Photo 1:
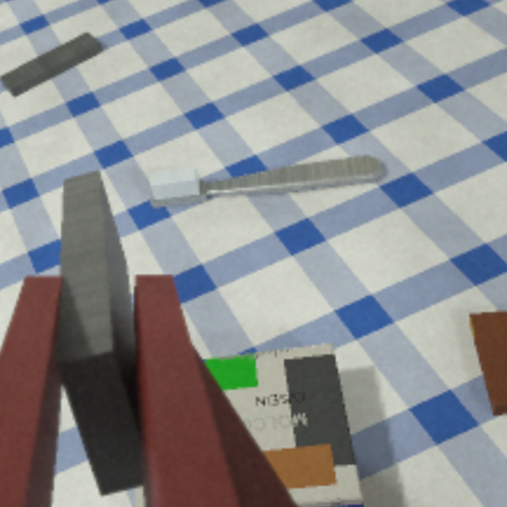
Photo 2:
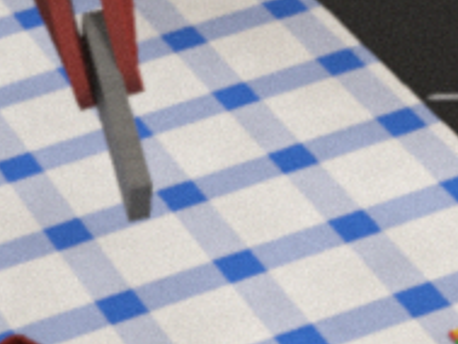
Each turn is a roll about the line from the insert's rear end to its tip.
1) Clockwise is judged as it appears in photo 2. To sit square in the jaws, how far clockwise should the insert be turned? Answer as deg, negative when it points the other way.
-15.1
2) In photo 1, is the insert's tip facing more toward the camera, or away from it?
Away
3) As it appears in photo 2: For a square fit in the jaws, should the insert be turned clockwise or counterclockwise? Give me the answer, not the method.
Counterclockwise
